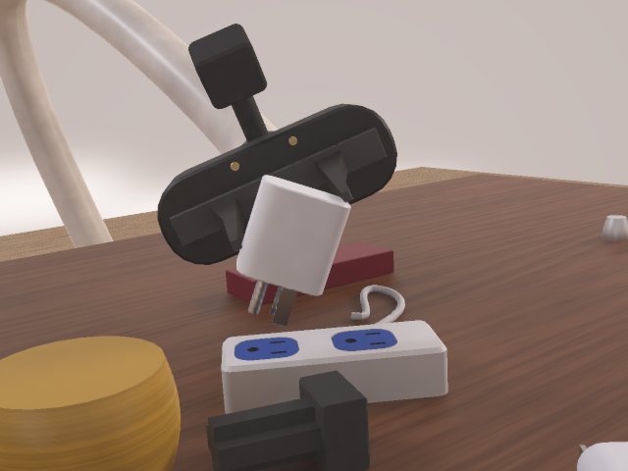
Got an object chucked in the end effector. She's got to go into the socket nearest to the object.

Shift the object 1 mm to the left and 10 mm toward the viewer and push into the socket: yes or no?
No. That move goes the wrong way. Swing the object's tail end 21° to the left, pivoting on its tip. Move the object 1 mm to the left and 10 mm away from the viewer. Then push it straight in.

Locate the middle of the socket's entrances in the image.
[266, 348]

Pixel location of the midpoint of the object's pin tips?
[266, 316]

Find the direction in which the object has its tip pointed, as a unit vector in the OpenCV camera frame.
[-0.31, 0.94, 0.18]

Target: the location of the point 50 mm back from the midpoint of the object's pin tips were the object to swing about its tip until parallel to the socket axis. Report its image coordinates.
[257, 199]

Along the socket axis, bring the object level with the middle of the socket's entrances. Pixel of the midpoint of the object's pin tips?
[269, 356]
